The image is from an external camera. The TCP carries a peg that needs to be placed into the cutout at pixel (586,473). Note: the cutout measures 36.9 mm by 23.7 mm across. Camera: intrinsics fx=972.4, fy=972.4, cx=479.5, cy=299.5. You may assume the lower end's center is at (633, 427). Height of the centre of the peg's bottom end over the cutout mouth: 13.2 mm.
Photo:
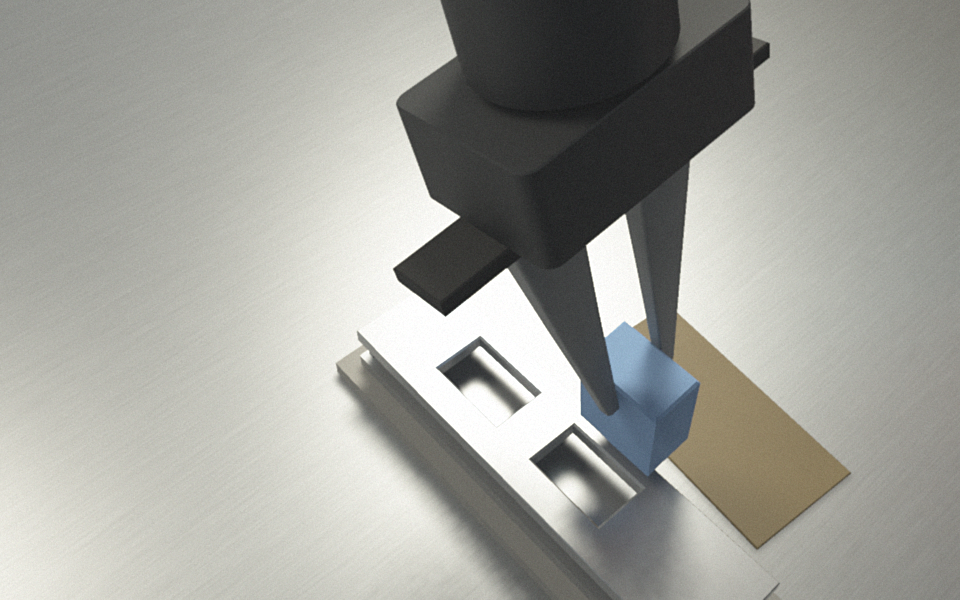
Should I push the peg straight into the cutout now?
No. Swing the peg's back end 3.8 degrees right and 6.3 degrees away from the camera, pivoting on its lower end. Move the peg 13.3 mm left and 17.2 mm towards the camera. Then slide it straight in.
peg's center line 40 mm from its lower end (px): (638, 378)
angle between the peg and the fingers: 13.5 degrees
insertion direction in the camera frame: [-0.01, 0.61, 0.79]
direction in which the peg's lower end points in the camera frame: [0.08, 0.54, 0.84]
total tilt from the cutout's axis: 7.4 degrees
